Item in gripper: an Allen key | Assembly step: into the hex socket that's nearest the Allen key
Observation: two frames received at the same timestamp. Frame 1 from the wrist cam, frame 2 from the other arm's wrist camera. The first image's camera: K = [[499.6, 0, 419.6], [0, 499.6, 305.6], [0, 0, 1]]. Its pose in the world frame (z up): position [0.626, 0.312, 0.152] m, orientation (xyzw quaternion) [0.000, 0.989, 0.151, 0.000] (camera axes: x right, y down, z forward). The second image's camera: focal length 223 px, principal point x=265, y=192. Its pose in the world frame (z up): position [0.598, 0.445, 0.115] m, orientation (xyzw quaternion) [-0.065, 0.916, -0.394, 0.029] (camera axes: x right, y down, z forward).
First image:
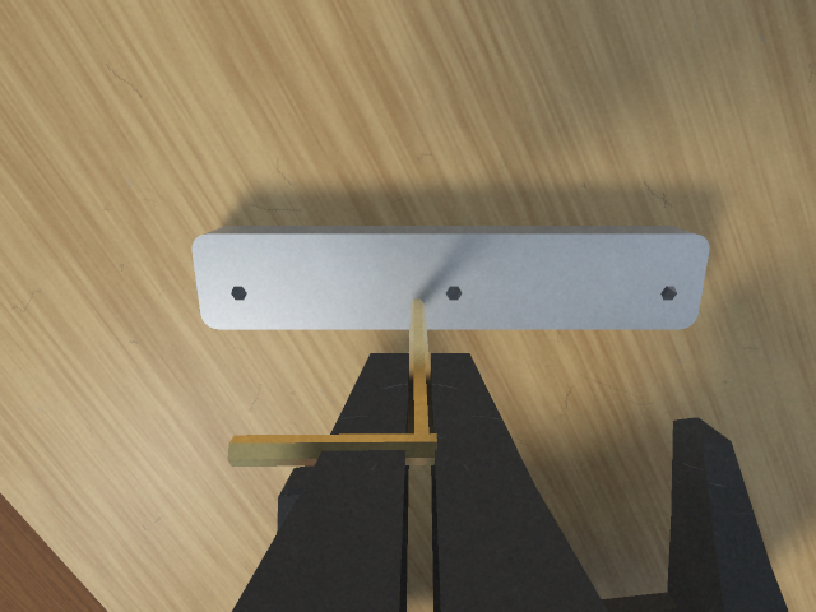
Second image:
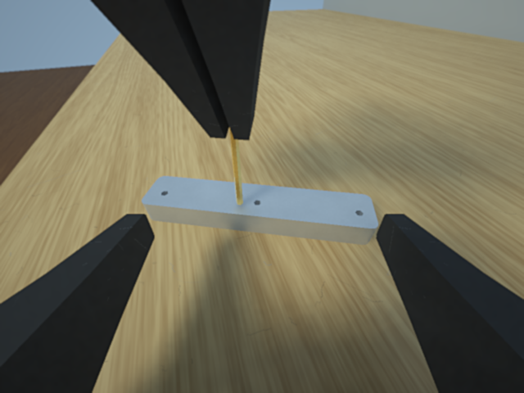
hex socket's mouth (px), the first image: x=453, y=293
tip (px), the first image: x=417, y=305
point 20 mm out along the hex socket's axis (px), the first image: x=459, y=315
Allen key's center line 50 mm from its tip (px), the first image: x=419, y=377
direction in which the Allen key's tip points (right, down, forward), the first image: [-0.01, -0.27, 0.96]
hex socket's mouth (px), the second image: x=257, y=202
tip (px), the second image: x=239, y=203
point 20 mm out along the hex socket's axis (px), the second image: x=256, y=177
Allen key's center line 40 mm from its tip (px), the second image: x=234, y=144
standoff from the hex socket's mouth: 1.4 mm
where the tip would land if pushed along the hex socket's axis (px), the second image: x=240, y=204
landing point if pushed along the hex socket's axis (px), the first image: x=417, y=303
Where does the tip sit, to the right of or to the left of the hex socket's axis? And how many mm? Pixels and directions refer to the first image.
left, 10.6 mm
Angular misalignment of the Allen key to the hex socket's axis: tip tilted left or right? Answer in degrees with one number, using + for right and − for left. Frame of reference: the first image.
-1
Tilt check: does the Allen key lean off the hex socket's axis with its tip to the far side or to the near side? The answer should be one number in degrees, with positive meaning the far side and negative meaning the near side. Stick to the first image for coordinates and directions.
2
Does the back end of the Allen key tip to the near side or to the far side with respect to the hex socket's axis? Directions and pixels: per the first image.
near side
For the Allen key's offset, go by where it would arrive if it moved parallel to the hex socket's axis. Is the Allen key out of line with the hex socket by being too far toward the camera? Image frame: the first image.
No
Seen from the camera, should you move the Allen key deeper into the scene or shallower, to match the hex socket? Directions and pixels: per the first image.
Shallower
